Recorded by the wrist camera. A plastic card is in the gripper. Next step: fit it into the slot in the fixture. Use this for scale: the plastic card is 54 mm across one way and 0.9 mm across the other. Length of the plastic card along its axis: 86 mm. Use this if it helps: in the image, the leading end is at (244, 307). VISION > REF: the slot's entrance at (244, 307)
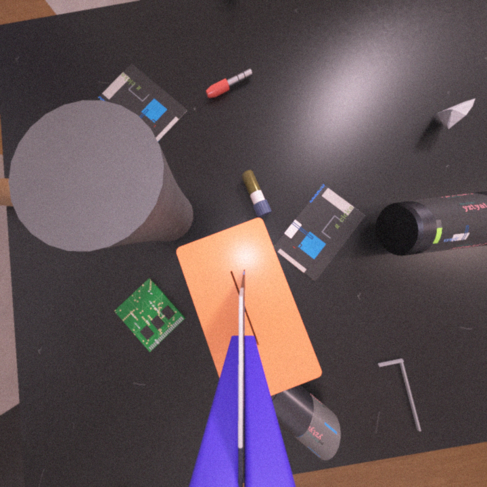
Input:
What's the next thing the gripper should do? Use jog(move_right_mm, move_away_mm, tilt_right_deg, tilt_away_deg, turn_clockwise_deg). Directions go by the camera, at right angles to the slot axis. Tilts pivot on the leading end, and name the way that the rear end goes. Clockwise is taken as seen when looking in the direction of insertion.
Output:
jog(0.0, 0.0, 0, 0, -21)
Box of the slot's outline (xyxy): [230, 272, 258, 344]
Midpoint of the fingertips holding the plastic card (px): (242, 340)
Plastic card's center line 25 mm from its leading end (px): (243, 320)
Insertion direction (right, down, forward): [0.01, 0.08, 1.00]
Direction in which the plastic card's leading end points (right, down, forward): [0.01, 0.08, 1.00]
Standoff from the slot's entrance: 0.2 mm
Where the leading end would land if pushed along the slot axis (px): (244, 307)
